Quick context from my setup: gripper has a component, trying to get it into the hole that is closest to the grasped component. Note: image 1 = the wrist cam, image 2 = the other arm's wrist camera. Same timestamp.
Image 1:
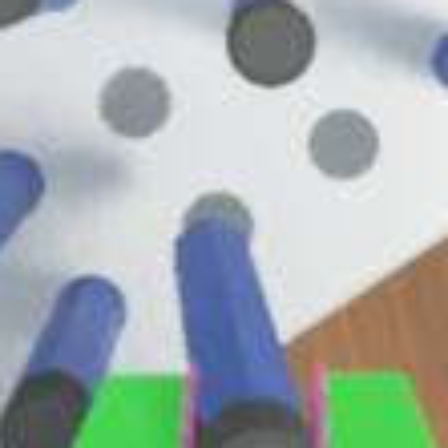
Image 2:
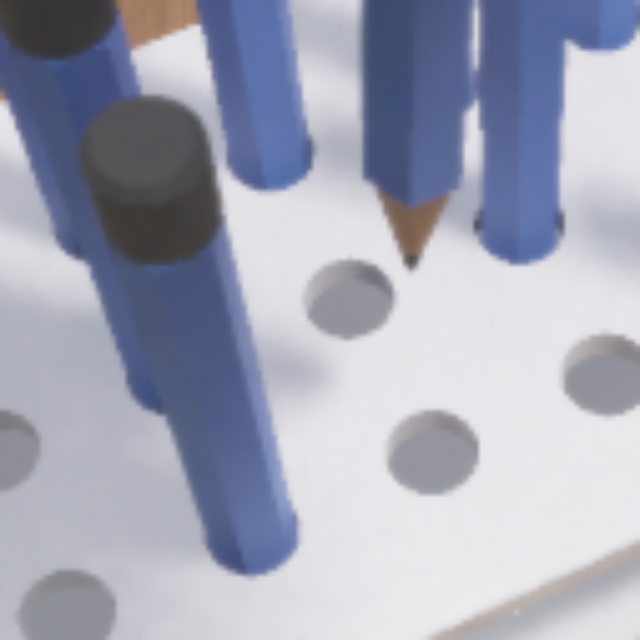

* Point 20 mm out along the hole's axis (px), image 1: (216, 248)
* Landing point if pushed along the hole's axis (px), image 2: (421, 410)
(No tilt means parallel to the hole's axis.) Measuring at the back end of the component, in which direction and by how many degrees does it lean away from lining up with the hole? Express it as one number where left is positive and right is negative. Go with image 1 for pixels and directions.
-3.5°
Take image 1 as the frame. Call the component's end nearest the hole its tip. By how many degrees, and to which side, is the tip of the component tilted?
3.5° to the left
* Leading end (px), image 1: (202, 221)
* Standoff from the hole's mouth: 2.96 cm
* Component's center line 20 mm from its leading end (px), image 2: (414, 158)
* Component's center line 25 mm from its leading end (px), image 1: (212, 265)
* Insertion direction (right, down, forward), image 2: [0.01, 0.34, 0.94]
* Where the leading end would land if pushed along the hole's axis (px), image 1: (205, 193)
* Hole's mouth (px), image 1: (218, 227)
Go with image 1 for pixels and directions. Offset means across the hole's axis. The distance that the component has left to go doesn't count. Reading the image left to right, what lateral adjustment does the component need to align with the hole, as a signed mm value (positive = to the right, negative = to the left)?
+1.8 mm
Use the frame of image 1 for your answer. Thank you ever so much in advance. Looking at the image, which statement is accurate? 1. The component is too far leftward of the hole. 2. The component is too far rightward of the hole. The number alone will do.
1
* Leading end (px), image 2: (411, 267)
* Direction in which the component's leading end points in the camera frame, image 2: [-0.05, 0.28, 0.96]
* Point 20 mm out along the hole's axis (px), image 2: (426, 363)
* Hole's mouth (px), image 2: (432, 452)
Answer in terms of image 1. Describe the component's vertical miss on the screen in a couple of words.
Too far up
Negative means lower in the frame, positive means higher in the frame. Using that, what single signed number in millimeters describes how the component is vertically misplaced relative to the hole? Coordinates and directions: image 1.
+4.9 mm
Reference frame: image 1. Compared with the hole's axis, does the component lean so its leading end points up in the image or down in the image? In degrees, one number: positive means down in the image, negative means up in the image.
-3.6
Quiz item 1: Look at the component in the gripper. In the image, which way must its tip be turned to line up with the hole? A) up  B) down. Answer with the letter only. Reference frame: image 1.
B
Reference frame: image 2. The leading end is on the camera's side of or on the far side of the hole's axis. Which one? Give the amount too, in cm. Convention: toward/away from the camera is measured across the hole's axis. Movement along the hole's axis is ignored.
0.51 cm to the far side
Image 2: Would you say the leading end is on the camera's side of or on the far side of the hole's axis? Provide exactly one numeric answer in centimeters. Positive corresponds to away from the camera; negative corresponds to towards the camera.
0.51
